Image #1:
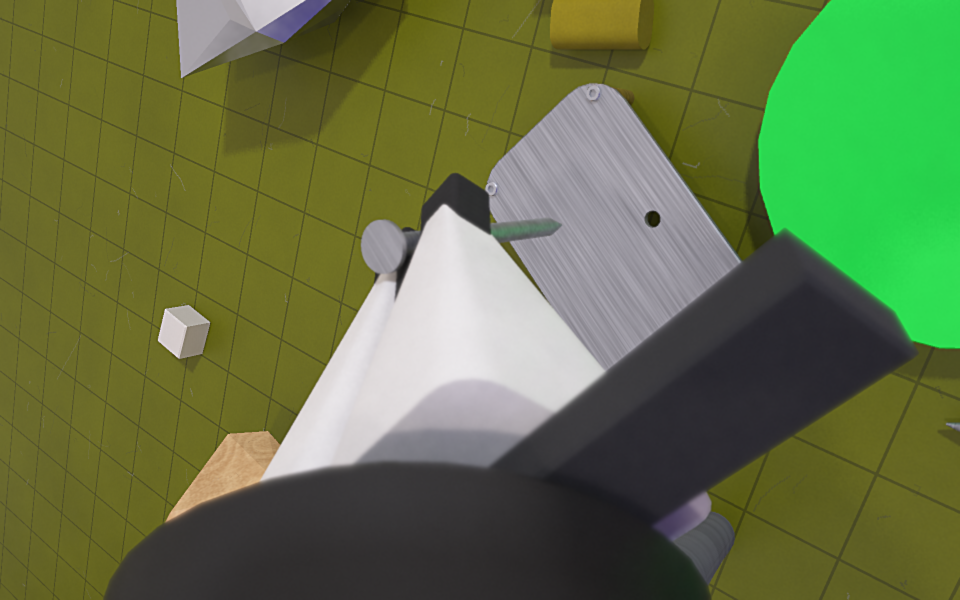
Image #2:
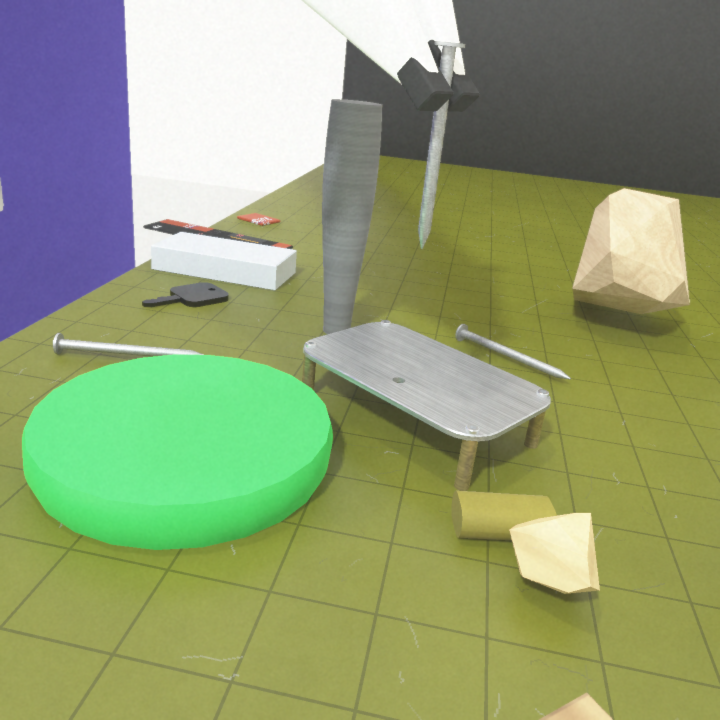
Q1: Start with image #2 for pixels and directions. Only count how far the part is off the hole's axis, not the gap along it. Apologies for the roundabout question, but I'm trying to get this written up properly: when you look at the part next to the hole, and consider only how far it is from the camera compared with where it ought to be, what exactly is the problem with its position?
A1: It's too close to the camera
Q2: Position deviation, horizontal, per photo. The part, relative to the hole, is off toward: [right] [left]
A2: Right
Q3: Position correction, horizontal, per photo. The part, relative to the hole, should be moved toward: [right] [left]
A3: Left
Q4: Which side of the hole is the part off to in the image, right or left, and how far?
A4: Right, 1.7 mm
